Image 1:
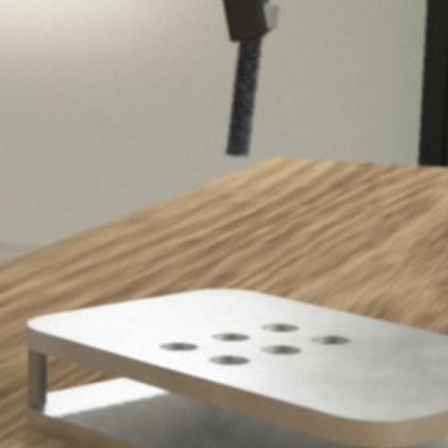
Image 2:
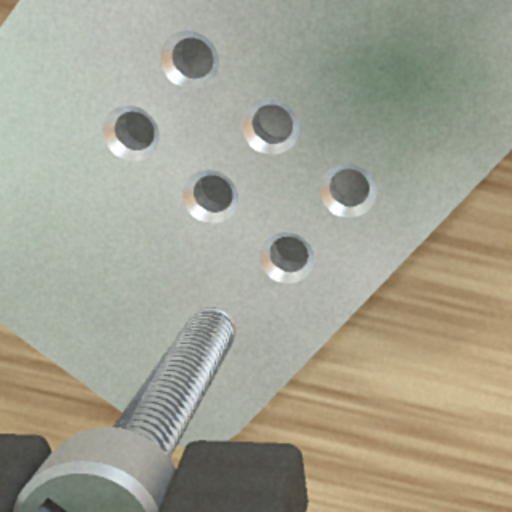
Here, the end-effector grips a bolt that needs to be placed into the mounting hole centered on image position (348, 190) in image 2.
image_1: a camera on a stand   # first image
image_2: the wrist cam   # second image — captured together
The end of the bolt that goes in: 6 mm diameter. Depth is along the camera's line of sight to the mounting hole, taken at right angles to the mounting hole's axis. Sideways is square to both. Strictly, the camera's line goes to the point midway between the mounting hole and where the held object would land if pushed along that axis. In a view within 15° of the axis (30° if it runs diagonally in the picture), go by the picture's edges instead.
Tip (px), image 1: (237, 155)
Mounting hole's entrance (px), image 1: (229, 360)
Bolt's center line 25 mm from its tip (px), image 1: (249, 48)
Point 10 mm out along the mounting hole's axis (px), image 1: (230, 319)
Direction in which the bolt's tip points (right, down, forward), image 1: [-0.09, 0.94, 0.32]
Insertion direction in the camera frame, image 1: [-0.01, 0.97, 0.24]
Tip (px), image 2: (212, 329)
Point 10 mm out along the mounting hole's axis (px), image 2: (338, 211)
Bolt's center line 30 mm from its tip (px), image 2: (113, 486)
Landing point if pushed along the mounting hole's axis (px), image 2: (300, 190)
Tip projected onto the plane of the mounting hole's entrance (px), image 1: (231, 352)

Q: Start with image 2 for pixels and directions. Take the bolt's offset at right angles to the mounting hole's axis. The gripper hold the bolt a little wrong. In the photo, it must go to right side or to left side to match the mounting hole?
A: Right side

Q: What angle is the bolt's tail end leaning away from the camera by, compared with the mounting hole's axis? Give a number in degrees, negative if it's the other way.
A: -6

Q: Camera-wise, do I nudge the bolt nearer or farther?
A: nearer

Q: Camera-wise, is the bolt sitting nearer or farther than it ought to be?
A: farther
